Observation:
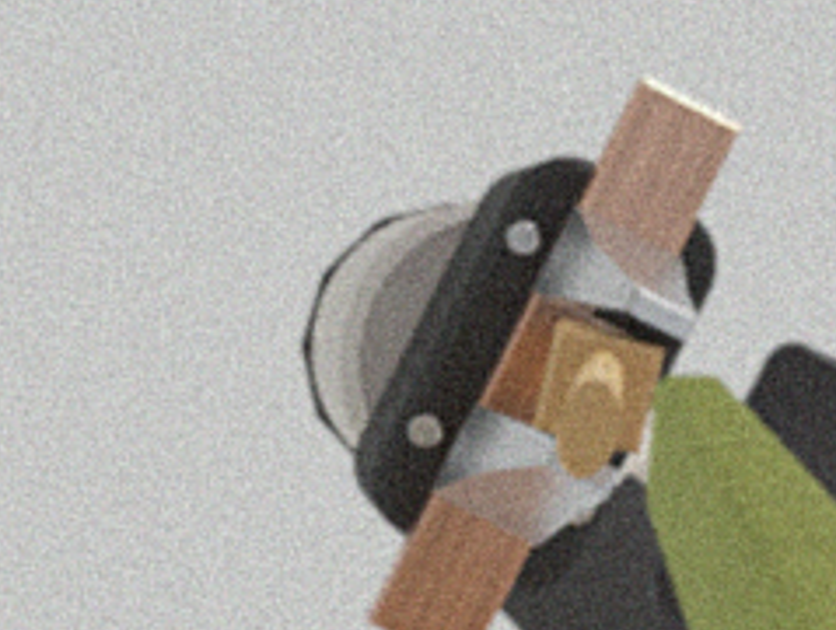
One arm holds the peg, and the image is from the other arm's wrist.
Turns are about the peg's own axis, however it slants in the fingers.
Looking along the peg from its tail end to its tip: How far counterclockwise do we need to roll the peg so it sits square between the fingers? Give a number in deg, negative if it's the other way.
13.1
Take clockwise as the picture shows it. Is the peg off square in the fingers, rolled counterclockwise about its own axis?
Yes
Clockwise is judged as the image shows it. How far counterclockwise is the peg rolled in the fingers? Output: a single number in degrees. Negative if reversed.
13.1
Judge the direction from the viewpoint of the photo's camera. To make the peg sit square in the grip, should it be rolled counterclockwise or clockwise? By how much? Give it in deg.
Clockwise, 13.1°
